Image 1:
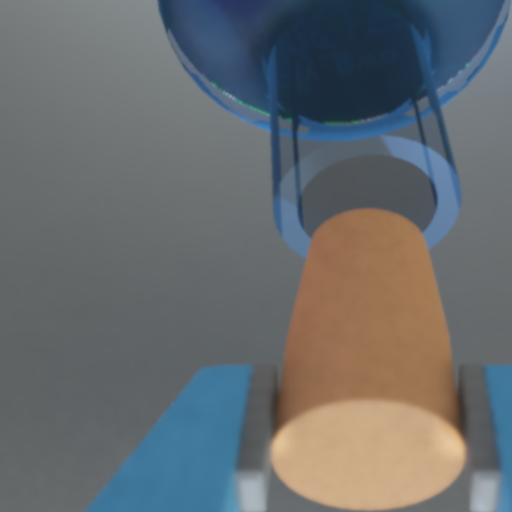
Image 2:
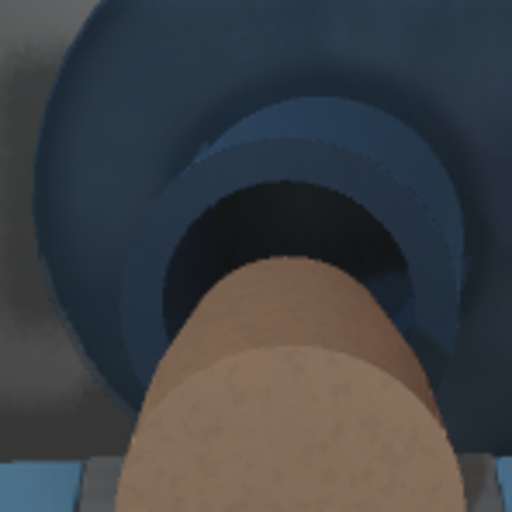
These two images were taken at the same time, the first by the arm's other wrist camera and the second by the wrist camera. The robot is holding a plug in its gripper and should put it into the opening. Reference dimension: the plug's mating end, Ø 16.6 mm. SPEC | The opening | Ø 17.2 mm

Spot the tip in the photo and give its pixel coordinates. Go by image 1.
(368,253)
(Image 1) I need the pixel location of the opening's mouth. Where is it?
(368,208)
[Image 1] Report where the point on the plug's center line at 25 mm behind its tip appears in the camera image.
(368,438)
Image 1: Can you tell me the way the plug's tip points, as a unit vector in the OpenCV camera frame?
[0.00, -0.68, 0.74]
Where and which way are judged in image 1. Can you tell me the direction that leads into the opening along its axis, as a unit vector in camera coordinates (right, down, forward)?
[-0.10, -0.72, 0.69]
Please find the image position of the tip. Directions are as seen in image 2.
(288,360)
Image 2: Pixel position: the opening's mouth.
(288,306)
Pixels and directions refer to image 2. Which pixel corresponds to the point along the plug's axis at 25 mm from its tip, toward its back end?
(290,499)
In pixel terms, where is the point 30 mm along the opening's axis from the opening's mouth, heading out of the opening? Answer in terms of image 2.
(234,418)
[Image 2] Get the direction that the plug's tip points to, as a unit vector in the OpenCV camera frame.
[-0.01, -0.15, 0.99]
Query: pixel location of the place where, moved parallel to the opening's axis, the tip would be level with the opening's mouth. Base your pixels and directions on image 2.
(301,330)
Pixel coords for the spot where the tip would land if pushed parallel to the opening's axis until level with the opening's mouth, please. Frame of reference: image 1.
(360,198)
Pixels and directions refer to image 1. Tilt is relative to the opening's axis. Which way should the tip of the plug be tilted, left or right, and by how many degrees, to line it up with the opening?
Left, 5.3 degrees
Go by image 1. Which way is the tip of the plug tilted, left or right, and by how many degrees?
Right, 5.3 degrees
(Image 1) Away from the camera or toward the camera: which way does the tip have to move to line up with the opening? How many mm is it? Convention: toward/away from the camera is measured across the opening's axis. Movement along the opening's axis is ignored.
away, 1.7 mm
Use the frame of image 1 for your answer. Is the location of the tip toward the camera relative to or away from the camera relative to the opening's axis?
toward
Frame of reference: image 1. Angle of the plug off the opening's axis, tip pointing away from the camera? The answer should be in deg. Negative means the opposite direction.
4.2
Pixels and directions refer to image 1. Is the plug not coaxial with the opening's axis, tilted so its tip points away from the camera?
yes
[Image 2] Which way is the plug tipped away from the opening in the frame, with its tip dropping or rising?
rising
